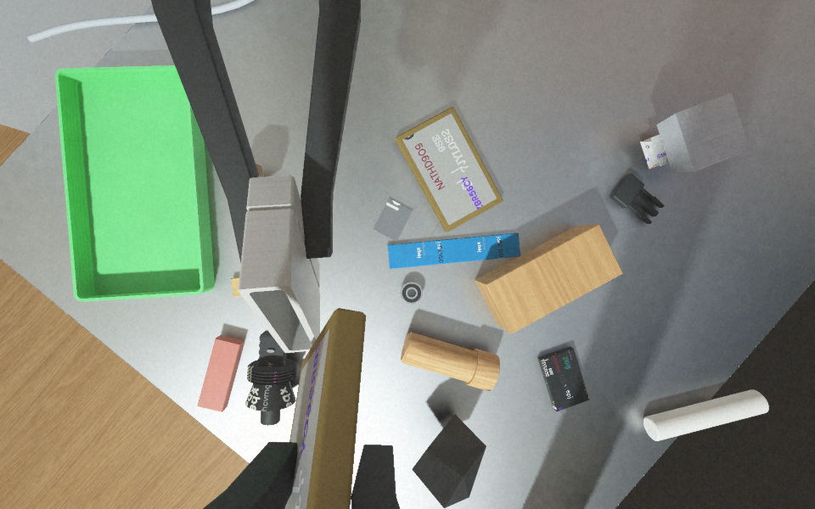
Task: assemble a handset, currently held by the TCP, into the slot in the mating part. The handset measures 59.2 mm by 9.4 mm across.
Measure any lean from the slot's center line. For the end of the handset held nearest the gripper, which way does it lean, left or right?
left
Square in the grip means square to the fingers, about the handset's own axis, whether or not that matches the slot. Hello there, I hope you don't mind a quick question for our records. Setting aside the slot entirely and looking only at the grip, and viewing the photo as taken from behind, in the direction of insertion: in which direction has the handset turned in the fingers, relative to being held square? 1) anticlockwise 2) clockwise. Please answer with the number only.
2
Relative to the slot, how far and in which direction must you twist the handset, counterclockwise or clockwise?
Twist it 19° counterclockwise.
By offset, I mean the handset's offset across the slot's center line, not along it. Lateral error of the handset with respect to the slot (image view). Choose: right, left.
Right
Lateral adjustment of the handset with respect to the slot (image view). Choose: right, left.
Left
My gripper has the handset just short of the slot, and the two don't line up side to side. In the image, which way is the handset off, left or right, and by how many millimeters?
Right, 14.4 mm
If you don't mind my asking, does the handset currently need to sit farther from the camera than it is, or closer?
farther
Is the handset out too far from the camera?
No
